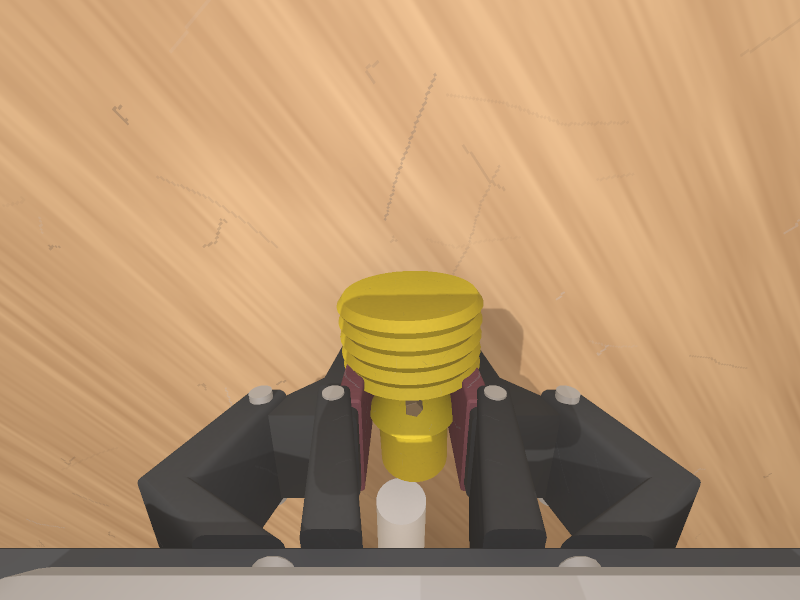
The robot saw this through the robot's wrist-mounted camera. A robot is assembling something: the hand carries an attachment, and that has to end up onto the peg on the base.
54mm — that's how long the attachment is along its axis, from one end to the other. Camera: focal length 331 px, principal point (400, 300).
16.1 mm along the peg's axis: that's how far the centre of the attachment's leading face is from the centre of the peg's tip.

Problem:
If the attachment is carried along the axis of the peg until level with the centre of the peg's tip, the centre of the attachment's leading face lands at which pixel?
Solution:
(413, 490)

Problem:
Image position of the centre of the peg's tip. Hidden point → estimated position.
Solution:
(401, 499)

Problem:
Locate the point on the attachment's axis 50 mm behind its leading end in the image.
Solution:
(409, 304)

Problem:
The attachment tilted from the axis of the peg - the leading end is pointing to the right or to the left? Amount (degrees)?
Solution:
right, 2 degrees

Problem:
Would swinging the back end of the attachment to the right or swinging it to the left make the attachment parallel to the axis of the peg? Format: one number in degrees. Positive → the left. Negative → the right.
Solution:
-2

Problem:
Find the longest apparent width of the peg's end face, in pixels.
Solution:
50 px

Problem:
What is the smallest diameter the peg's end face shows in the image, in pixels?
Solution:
47 px

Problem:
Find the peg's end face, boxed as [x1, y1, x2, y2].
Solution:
[376, 478, 426, 524]

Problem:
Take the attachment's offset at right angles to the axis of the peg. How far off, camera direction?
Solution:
3 mm too far from the camera.

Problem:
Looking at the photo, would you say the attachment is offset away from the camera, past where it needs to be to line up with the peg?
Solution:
Yes

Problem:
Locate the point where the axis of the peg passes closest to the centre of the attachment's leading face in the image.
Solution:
(401, 462)

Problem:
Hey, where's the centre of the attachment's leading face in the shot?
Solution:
(414, 454)

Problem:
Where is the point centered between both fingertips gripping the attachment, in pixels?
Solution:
(409, 372)
